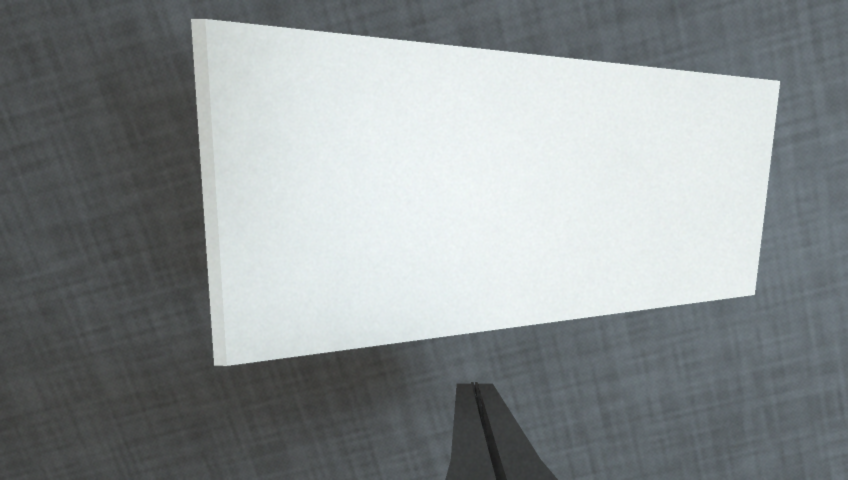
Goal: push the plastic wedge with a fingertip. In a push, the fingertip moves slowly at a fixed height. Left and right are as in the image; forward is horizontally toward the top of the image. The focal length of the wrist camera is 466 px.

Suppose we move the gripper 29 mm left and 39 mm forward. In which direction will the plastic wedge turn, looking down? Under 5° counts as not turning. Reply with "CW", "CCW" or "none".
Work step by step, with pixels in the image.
The push goes from (473, 409) to (334, 232).
In the image, it goes mostly up.
The center of mass is at (461, 192).
The push's line passes left of the center of mass.
Pushing up, left of the center of mass, turns it clockwise.
Answer: CW

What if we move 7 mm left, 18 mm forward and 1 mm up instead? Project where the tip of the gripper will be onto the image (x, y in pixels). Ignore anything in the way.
(443, 331)

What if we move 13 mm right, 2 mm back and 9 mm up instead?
(542, 441)
